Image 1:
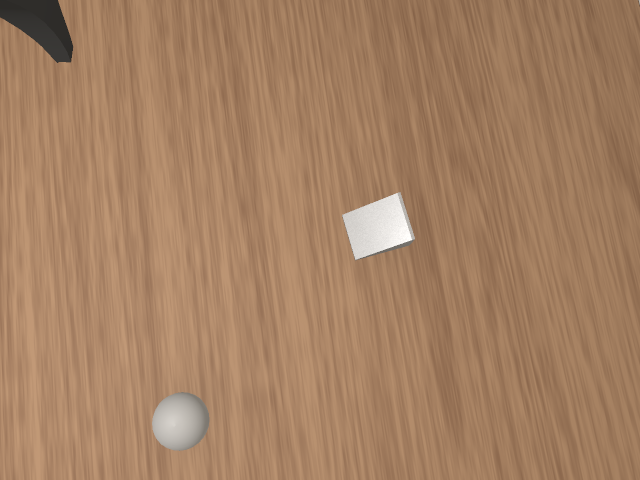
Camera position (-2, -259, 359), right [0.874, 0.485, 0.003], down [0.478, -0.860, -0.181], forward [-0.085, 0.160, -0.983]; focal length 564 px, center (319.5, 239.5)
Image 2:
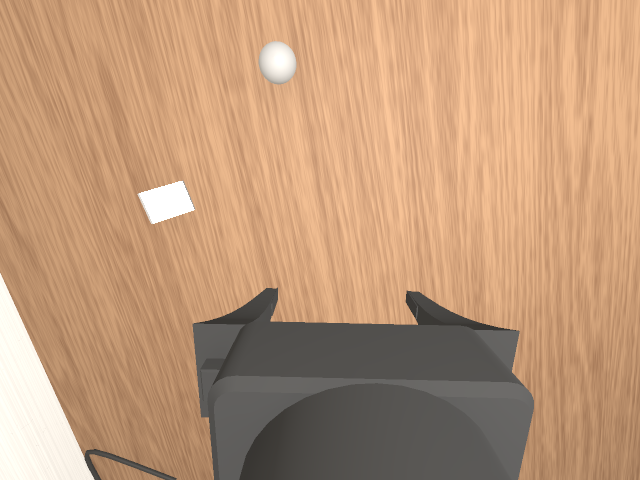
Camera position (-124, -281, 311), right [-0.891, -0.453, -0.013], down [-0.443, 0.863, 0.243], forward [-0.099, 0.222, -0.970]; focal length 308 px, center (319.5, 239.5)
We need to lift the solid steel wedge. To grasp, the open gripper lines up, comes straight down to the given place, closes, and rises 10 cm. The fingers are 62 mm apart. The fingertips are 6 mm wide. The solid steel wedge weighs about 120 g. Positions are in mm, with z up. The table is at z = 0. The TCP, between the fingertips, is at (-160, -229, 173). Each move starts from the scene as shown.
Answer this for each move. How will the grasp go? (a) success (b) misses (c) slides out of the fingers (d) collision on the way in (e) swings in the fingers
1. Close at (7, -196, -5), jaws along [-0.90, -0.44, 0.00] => d
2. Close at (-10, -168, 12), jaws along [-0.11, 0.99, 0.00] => c
